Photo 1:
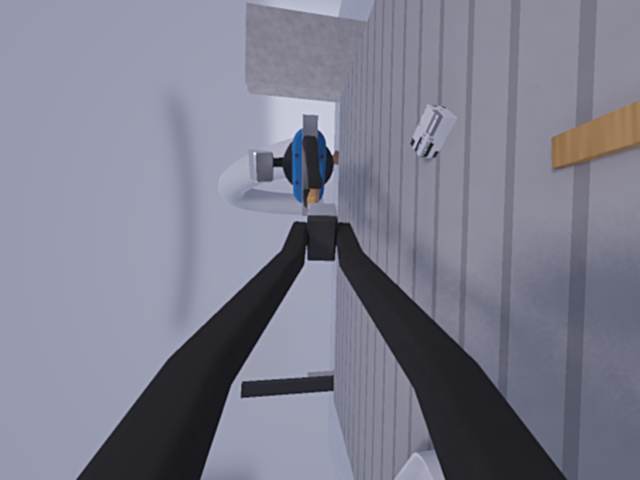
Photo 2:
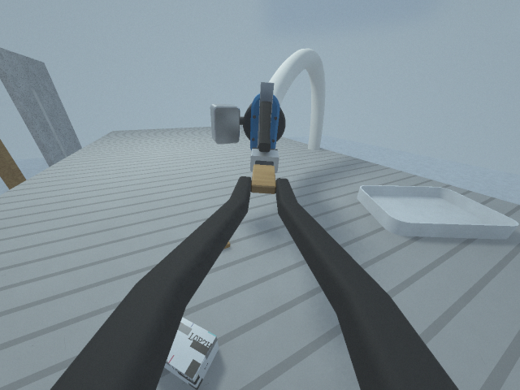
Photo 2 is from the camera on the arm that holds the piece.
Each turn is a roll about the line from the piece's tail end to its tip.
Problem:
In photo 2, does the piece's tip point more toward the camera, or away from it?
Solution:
Away

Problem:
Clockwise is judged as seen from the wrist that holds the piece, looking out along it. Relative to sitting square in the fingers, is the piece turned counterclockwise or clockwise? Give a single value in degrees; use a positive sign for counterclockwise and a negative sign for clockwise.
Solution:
-1
